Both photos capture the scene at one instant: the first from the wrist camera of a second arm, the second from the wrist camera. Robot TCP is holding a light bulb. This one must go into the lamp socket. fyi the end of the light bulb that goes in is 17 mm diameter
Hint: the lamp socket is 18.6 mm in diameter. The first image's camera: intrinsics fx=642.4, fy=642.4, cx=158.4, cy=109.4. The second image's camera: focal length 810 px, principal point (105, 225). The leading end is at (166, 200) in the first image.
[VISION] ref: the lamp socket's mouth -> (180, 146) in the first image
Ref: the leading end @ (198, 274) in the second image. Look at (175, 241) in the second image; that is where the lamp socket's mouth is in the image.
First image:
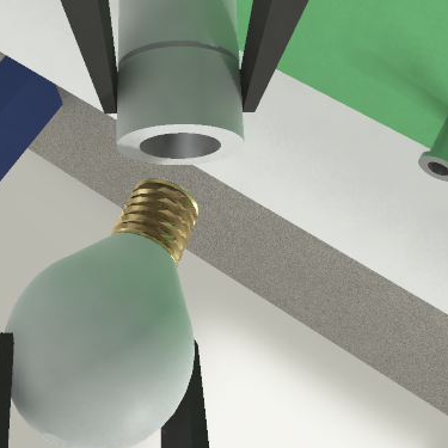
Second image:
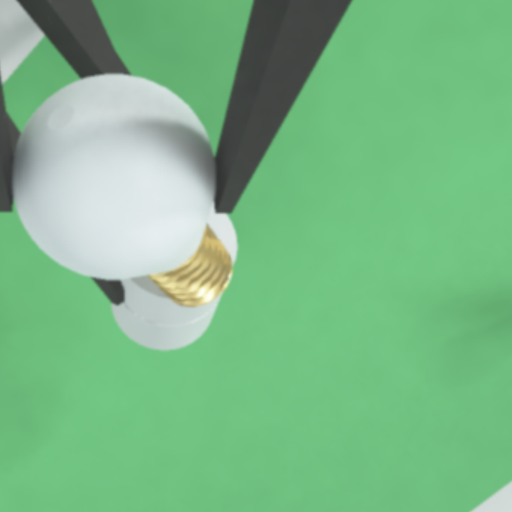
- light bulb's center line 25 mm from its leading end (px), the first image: (126, 287)
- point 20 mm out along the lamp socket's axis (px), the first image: (182, 234)
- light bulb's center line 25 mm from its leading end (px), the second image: (147, 216)
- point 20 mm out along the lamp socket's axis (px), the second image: (184, 202)
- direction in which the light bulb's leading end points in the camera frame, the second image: [0.49, 0.50, 0.71]
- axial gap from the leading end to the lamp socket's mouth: 9.4 mm
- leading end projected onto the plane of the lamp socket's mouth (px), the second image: (193, 290)
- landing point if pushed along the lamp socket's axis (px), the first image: (166, 162)
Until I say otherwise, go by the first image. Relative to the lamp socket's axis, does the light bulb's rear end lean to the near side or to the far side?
near side
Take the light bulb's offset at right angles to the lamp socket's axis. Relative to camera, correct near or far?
Near
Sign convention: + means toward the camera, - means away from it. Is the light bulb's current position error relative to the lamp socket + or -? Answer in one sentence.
The error is -.
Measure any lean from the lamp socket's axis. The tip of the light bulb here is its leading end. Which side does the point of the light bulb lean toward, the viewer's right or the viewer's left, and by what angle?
The viewer's right, 20°
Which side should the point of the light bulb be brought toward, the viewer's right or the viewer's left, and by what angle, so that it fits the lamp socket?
The viewer's left, 20°
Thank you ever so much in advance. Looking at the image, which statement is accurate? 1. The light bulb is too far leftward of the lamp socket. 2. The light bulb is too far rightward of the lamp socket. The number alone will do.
1
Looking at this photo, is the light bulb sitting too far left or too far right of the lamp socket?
It's sitting too far left.
